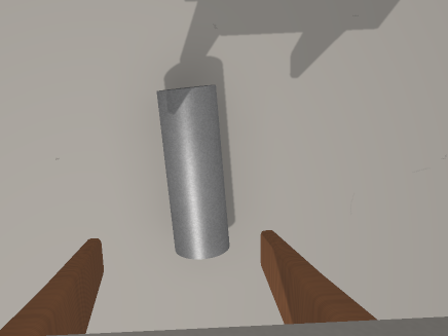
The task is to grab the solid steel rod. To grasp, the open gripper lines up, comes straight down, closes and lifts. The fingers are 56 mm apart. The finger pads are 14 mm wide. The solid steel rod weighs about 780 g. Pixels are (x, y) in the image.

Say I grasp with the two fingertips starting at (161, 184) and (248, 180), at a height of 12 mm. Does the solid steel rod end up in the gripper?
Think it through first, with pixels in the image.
Way in: clear.
The fingers overlap it by 23 mm from their tips.
Width at the pads: 35 mm
Once gripped, the pads press on it head-on.
Weight: about 780 g
Center of mass: (194, 170), 9 mm horizontally from the middle of where it's gripped
The pads can hold that.
Answer: Yes.
